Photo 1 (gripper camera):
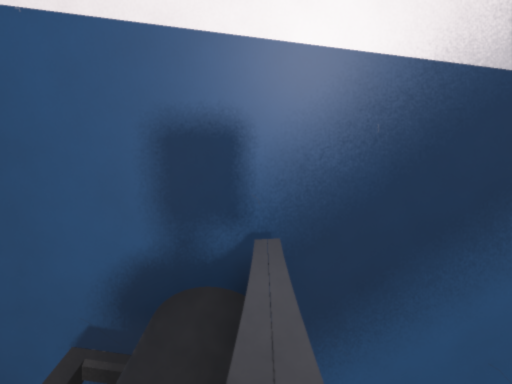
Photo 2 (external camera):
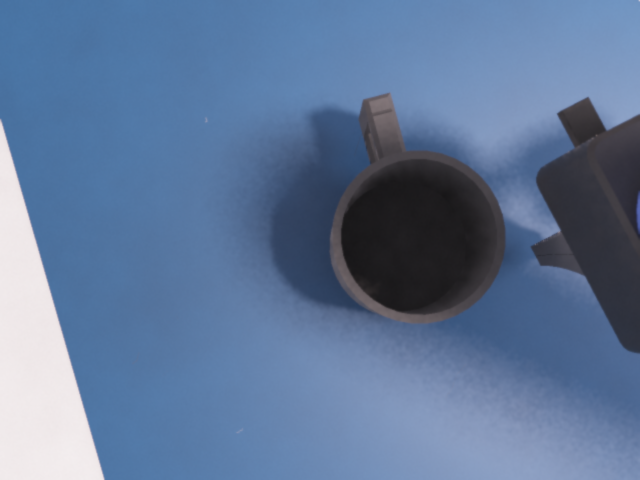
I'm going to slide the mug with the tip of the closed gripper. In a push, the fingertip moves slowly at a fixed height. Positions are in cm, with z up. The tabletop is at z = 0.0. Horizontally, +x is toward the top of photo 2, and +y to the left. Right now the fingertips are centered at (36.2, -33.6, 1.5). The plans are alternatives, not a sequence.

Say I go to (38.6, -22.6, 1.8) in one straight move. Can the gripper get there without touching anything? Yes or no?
No

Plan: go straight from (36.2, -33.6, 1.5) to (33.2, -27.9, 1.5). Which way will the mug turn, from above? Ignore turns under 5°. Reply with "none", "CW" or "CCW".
CW

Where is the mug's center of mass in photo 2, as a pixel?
(404, 229)

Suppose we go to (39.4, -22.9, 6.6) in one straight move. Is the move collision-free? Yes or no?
No

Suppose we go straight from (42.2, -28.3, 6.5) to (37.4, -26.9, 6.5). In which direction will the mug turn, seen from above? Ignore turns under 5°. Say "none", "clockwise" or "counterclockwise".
none

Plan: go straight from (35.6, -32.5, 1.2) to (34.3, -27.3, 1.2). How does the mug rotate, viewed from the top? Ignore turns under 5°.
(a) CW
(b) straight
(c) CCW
a

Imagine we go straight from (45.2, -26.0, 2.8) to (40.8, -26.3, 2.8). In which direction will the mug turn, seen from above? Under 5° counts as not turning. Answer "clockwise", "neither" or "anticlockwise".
neither

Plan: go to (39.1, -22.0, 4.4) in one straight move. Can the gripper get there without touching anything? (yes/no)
no

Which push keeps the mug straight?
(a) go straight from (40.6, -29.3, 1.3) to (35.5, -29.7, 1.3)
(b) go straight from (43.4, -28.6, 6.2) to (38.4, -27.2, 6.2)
(b)

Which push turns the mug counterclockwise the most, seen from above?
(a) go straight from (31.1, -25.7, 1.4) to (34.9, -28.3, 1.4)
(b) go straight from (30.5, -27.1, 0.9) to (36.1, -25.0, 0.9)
(a)
